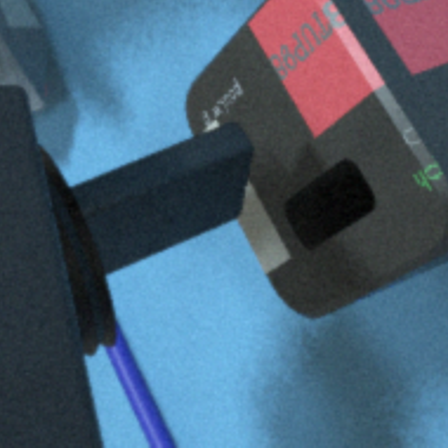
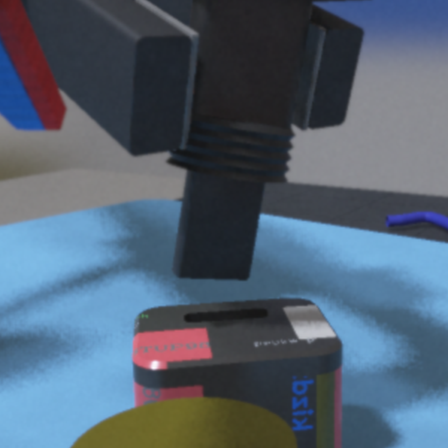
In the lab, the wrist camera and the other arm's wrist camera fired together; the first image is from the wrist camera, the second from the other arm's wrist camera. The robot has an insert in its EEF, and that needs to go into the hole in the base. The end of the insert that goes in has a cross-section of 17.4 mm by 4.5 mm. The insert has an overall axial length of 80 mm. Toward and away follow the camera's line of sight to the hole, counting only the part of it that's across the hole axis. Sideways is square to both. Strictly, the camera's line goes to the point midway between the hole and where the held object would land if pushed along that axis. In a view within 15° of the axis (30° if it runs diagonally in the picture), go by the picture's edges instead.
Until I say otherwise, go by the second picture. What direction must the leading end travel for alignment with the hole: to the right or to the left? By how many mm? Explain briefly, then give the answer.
Leading end at (211, 276), hole at (226, 315)
Gap along the axis ≈ 11.8 mm
Pushed straight in, it lands at (212, 327)
Its miss has a component of 14.6 px to the left
Scale that way ≈ 4.41 px/mm
Offset = 14.6 / 4.41 = 3.3 mm
=> Right, 3.3 mm

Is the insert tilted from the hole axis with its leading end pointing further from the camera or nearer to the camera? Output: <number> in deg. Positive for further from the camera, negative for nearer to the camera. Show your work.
If it were straight, the insert would be seen about 73° from end-on
It's seen about 75° from end-on
Its rear end leans 75 - 73 = 2° further from the camera, so its leading end points nearer to the camera
=> -2

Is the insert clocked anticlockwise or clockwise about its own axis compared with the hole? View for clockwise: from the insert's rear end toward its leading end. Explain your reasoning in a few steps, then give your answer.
Across its leading end, its midline runs from (175, 275) to (244, 277)
Matched to the hole, that would run from (173, 272) to (247, 280)
So it's rolled about 17° anticlockwise
=> Anticlockwise

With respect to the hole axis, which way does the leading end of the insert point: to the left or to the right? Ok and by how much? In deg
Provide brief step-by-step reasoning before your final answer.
Leading end at (211, 276)
50 mm back along its center line: (247, 48)
If it were straight, that would be at (204, 44)
The difference has a component of 42.5 px to the right
At about 4.85 px/mm, that's 42.5 / 4.85 = 8.8 mm
Its rear end leans asin(8.8 / 50) = 10° that way, so its leading end points to the left
=> Left, 10°

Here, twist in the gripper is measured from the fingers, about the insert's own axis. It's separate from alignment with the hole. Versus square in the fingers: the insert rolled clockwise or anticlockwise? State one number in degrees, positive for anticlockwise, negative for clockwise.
-12

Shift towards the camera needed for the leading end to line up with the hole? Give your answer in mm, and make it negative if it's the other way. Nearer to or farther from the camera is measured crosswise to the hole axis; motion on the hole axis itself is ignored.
-7.5

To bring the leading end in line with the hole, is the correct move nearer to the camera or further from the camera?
Further
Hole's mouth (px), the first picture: (327, 205)
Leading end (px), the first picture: (237, 169)
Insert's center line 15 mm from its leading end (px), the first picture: (132, 214)
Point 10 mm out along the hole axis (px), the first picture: (265, 230)
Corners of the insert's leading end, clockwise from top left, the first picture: (234, 119), (254, 146), (240, 217), (222, 191)
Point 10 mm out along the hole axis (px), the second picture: (225, 274)
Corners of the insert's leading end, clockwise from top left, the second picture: (172, 272), (241, 275), (248, 280), (178, 278)
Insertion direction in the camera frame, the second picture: [-0.01, 0.98, 0.22]
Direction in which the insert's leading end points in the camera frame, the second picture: [-0.18, 0.97, 0.16]
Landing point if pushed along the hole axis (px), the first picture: (311, 143)
